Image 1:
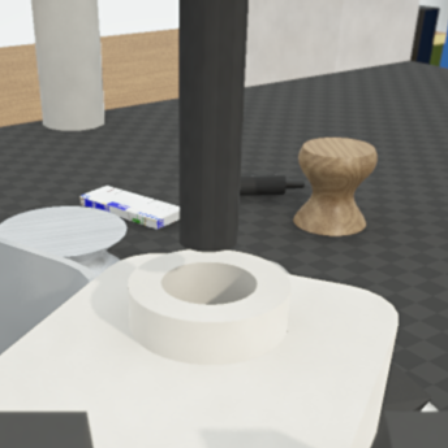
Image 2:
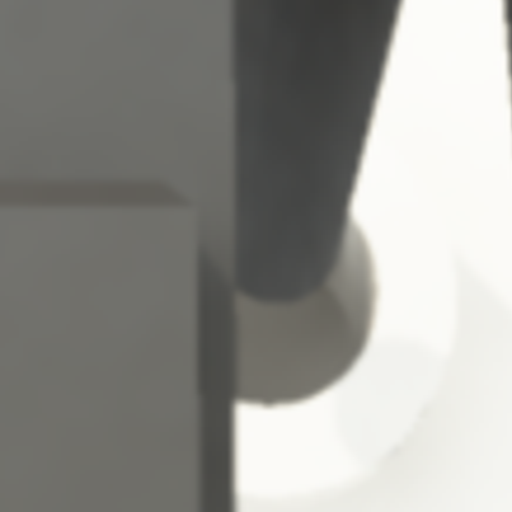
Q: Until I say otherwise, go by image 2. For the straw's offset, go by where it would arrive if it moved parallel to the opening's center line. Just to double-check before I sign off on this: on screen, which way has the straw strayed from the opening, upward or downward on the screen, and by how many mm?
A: Upward, 2 mm
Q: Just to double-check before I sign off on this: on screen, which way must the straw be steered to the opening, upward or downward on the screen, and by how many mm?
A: Downward, 2 mm
